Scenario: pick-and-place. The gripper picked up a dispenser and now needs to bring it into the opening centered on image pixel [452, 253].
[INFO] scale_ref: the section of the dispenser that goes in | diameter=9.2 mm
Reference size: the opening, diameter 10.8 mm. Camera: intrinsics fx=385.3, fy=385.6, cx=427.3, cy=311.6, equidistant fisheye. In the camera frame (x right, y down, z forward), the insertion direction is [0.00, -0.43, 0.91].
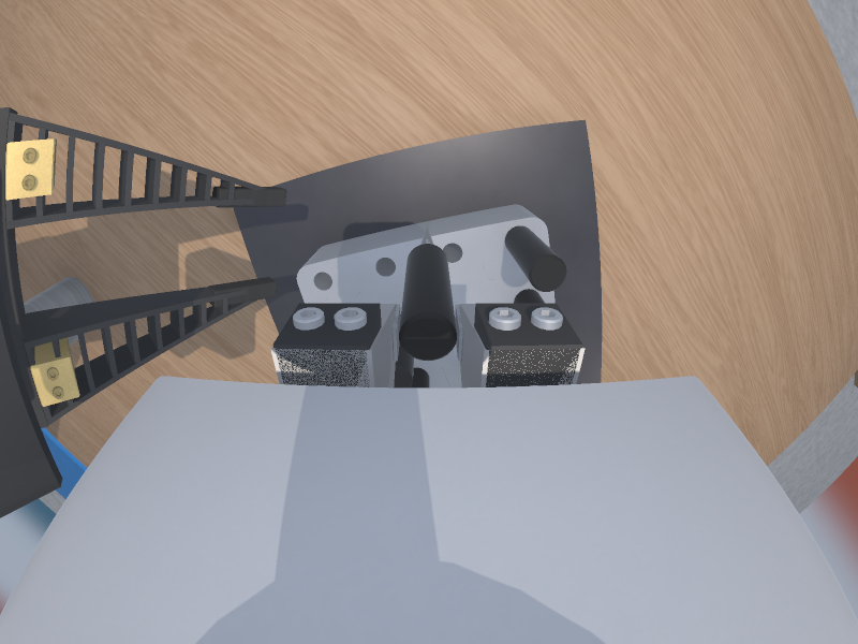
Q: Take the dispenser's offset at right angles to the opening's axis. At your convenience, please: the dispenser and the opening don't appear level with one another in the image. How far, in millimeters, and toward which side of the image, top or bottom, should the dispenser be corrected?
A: Toward the bottom, 14.5 mm
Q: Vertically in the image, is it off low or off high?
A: High
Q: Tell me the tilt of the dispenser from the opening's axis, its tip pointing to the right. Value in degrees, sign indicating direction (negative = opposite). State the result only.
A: -0.2
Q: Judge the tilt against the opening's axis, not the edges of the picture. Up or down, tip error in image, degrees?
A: Up 5.6°
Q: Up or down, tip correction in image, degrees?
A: Down 5.6°
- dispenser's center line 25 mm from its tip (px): (427, 248)
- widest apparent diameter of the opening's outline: 20 px
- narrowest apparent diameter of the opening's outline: 19 px
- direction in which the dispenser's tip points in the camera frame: [0.00, -0.51, 0.86]
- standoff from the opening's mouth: 9.3 mm
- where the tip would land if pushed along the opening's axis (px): (427, 226)
